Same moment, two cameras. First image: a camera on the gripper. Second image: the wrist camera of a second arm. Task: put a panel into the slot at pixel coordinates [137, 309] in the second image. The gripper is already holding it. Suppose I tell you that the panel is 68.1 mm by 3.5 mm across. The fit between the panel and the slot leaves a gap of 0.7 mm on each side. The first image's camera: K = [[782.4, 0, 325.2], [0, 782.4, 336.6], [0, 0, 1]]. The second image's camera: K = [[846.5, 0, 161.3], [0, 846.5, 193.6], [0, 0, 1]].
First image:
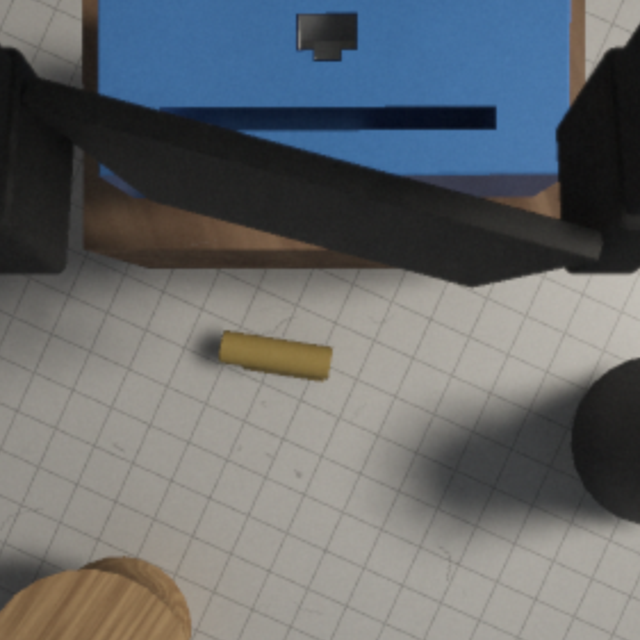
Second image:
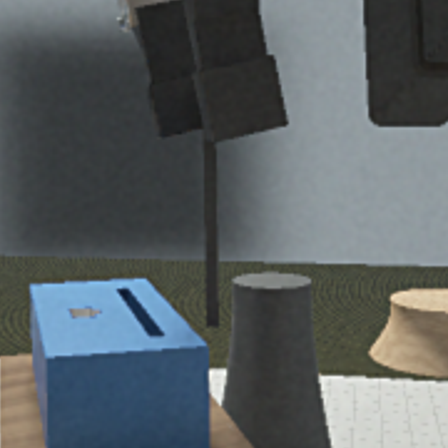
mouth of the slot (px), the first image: [327, 118]
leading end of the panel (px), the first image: [314, 236]
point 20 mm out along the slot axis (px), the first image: [326, 89]
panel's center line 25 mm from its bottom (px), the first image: [314, 221]
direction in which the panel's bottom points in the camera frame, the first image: [-0.02, -0.02, 1.00]
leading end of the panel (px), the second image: [213, 303]
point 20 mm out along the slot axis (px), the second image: [136, 247]
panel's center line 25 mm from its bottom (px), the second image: [212, 226]
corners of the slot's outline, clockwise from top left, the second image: [114, 288], [128, 287], [166, 336], [149, 337]
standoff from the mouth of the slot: 1 mm
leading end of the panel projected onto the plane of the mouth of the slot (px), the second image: [213, 306]
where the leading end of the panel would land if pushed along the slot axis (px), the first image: [314, 237]

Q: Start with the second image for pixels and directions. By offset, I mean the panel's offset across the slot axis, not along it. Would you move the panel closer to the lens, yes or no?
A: Yes

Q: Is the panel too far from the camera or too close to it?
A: Too far from the camera, by 2 mm.

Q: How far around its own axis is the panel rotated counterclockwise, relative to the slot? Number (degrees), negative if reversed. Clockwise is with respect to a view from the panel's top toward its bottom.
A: -15

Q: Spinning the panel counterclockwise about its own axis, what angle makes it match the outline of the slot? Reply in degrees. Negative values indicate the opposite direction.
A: 15

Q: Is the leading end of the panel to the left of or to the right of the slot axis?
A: right

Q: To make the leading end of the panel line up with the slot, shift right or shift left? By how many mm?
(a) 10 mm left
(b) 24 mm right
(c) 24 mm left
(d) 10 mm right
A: c

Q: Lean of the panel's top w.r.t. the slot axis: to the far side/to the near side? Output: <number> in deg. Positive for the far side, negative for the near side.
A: 1

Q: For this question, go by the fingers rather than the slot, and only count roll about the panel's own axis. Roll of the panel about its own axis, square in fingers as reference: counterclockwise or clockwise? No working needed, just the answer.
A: clockwise

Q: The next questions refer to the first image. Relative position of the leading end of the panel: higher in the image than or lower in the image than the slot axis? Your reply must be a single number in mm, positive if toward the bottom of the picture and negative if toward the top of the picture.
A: 24

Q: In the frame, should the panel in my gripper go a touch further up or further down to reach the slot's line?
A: up
